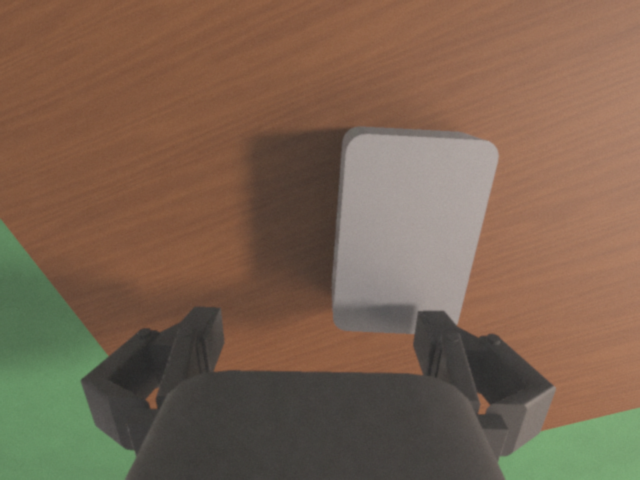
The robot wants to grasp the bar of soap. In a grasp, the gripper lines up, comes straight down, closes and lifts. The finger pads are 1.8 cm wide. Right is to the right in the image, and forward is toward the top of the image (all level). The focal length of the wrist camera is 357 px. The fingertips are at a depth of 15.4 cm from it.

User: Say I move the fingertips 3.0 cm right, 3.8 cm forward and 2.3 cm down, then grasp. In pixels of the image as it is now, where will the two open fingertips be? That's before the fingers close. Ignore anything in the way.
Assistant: (293, 223) and (477, 226)

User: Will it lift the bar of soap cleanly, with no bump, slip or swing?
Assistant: Yes.

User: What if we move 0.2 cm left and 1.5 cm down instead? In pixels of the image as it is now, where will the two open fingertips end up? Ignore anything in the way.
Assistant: (228, 305) and (404, 308)

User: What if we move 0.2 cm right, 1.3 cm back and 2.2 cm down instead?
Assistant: (241, 318) and (405, 321)

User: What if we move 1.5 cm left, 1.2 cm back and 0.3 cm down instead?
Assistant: (194, 342) and (377, 345)

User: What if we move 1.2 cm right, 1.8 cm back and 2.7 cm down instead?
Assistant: (263, 321) and (423, 324)

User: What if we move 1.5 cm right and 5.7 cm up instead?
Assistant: (224, 448) and (514, 453)

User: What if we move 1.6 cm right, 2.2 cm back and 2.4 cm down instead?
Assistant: (270, 332) and (431, 334)

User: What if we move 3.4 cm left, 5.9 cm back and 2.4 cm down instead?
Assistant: (186, 384) and (333, 386)
